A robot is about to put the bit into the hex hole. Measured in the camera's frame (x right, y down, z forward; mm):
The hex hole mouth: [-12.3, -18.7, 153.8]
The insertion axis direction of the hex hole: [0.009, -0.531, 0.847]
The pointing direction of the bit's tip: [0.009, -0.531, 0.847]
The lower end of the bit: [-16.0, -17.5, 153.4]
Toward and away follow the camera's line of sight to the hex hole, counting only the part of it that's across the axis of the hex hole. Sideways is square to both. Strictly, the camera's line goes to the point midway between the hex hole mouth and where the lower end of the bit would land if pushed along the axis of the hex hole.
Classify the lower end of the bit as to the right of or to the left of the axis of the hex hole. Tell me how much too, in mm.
3 mm left

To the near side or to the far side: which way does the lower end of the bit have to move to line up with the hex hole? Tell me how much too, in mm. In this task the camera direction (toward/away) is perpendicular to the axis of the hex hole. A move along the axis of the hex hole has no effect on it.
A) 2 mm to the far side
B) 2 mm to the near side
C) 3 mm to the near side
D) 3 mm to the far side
B

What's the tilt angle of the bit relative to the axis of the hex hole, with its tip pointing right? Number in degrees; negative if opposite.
0.0
